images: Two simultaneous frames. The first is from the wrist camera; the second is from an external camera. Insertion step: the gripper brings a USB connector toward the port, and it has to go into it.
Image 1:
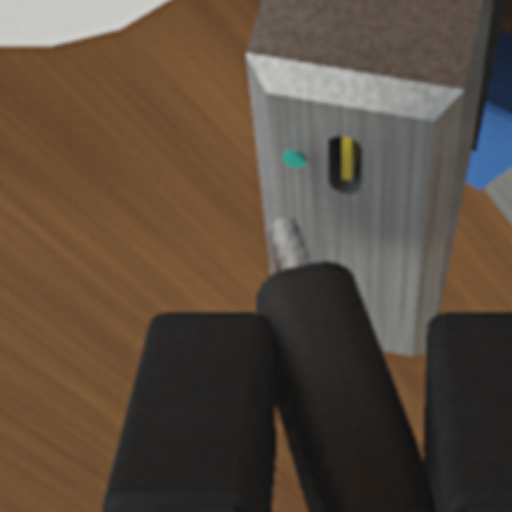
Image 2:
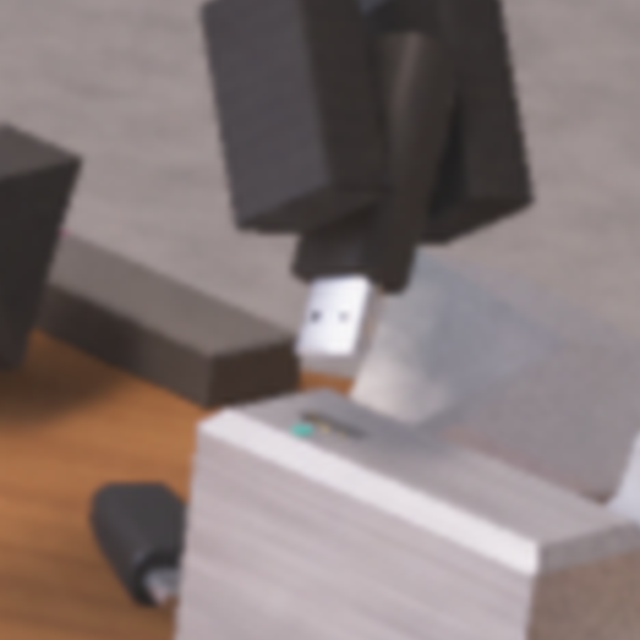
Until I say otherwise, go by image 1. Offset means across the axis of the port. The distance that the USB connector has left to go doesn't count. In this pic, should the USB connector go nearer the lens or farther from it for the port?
Nearer

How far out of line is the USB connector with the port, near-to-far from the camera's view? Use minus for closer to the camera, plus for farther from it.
+2.1 mm

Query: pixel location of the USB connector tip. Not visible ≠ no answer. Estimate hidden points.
(285, 253)

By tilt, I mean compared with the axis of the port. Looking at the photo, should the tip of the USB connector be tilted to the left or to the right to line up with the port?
To the right.

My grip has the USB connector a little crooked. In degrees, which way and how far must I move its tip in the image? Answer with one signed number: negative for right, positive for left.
-23°

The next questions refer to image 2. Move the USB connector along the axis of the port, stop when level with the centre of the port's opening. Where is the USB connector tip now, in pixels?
(320, 435)

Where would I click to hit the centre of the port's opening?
(333, 425)

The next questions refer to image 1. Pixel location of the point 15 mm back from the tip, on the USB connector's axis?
(331, 390)

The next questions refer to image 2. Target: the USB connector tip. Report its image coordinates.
(330, 355)

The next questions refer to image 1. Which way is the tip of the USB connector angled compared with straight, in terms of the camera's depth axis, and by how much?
Away from the camera, 21°

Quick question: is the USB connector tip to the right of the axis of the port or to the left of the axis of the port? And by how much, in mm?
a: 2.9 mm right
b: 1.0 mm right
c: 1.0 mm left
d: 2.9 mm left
d

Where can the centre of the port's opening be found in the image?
(344, 166)

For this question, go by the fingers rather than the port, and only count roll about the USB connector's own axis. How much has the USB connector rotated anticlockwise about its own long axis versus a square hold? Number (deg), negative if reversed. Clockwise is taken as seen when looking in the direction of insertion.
1

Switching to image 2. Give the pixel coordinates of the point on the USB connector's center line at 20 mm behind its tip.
(380, 152)

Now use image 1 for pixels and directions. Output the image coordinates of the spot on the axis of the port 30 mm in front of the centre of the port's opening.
(259, 506)

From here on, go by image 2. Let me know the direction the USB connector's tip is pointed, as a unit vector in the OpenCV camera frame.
[-0.24, 0.97, 0.02]

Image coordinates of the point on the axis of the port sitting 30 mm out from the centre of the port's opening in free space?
(369, 121)

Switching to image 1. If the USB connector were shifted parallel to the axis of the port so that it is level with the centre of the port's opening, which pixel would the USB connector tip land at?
(307, 170)

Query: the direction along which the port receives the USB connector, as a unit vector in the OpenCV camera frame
[0.20, -0.87, 0.44]

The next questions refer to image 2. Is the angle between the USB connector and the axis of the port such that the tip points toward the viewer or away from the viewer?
Toward

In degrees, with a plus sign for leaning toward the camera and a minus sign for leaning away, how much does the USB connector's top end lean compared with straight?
-31°

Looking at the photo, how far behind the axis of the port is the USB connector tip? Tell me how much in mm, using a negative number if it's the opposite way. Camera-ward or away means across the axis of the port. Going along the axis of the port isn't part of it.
-3.4

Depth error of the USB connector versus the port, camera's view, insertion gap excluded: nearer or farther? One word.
nearer
